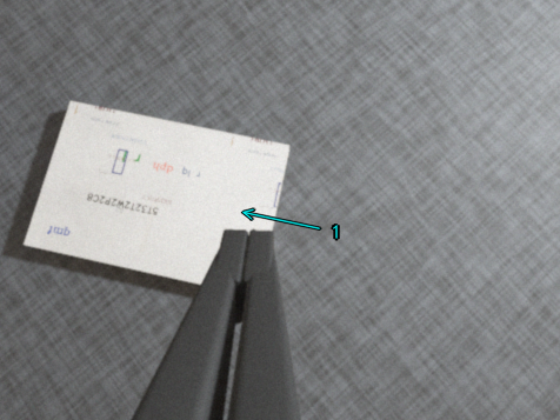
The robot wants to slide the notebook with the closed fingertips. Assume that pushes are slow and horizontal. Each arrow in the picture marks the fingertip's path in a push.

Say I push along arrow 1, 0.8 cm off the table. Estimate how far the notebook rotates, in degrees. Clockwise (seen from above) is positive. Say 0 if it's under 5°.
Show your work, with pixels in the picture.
The push goes from (319, 228) to (243, 212).
In the picture, it goes mostly left.
The center of mass is at (161, 195).
The push's line passes through the center of mass.
Pushing left, through the center of mass, slides it with almost no turn.
Answer: 0
